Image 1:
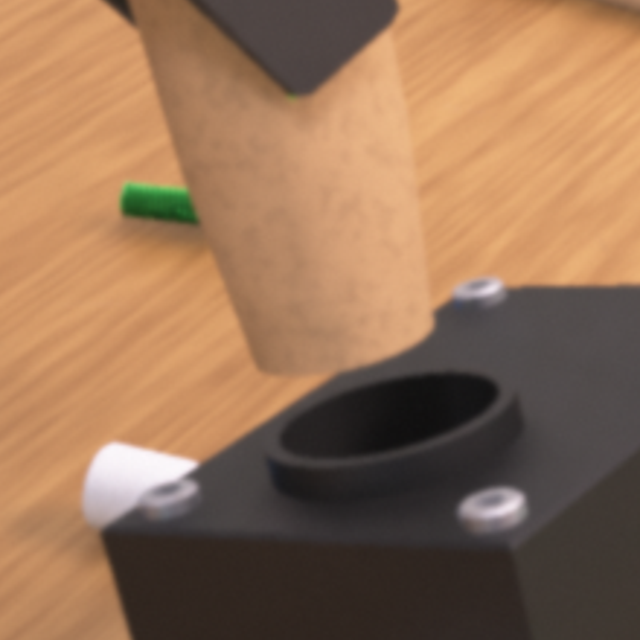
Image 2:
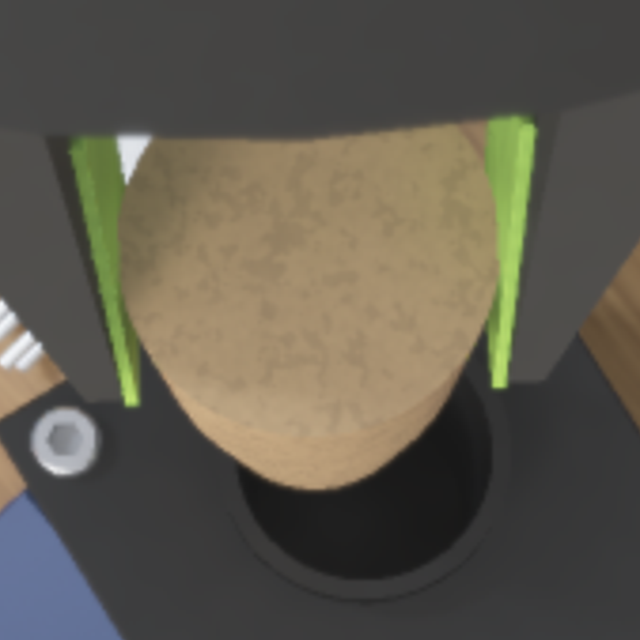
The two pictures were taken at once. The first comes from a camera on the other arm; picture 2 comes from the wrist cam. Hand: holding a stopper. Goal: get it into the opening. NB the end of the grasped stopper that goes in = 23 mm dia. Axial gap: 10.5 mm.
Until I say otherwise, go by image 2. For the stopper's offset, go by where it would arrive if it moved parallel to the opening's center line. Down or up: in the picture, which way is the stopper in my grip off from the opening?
up
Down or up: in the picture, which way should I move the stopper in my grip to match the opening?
down
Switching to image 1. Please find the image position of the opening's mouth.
[389, 414]
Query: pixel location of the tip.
[344, 342]
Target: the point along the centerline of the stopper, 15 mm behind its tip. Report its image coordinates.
[309, 202]
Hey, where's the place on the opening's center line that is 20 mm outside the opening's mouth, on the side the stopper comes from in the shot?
[344, 234]
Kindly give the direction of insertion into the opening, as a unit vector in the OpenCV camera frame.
[0.20, 0.92, 0.33]
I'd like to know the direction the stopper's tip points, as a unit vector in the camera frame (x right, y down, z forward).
[0.20, 0.92, 0.33]
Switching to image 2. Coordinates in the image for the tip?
[315, 382]
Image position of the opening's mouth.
[364, 452]
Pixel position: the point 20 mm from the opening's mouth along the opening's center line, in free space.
[368, 411]
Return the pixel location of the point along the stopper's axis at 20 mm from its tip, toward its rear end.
[312, 327]
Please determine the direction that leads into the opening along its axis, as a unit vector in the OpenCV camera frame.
[0.00, 0.03, 1.00]
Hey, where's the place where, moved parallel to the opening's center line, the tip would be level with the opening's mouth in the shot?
[316, 406]
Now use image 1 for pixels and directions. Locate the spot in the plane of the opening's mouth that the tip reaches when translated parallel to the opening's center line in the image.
[367, 437]
